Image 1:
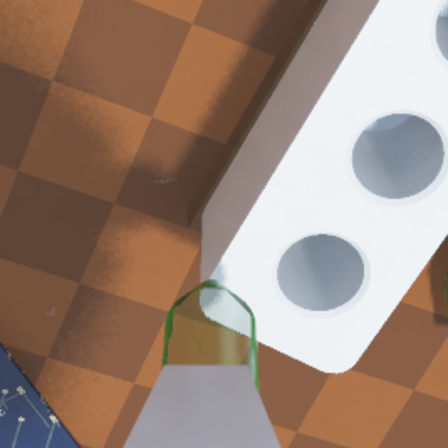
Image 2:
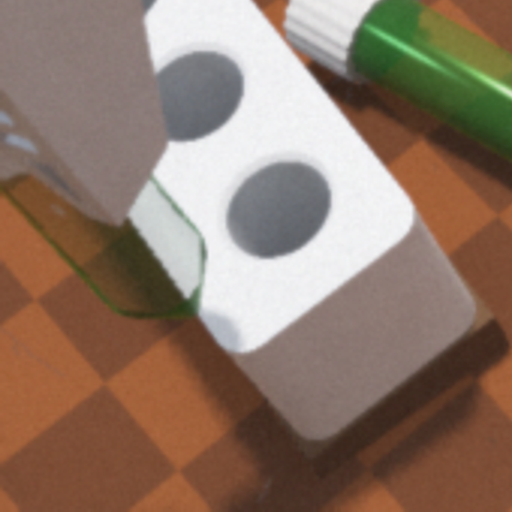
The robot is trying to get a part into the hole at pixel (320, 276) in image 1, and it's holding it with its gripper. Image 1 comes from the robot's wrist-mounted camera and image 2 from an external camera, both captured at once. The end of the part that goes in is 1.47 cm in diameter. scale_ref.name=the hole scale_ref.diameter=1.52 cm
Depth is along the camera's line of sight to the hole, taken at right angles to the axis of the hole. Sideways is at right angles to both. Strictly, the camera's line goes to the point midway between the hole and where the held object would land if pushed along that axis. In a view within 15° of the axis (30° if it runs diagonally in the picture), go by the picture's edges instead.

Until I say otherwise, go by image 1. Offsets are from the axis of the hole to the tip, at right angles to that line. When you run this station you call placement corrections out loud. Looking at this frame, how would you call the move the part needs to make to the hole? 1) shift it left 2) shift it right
2
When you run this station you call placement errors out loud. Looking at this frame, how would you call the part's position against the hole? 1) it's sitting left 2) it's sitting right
1
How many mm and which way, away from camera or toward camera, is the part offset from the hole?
2 mm toward the camera.
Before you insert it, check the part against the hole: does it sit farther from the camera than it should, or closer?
Closer
